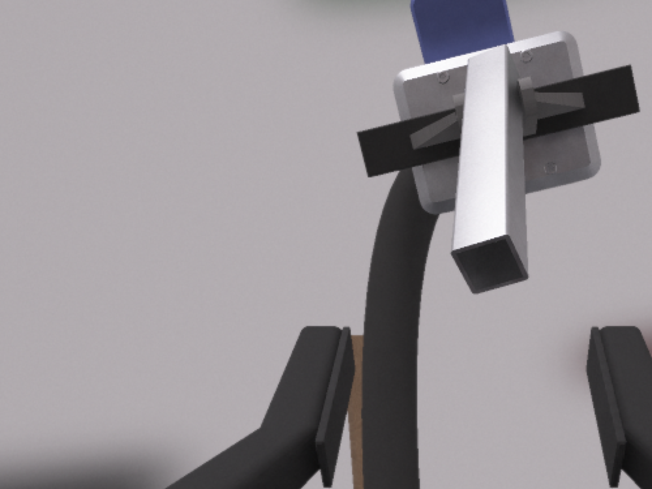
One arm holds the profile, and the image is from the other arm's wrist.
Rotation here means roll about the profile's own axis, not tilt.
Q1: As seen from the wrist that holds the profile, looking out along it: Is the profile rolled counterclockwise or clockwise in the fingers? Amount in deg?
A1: clockwise, 10°
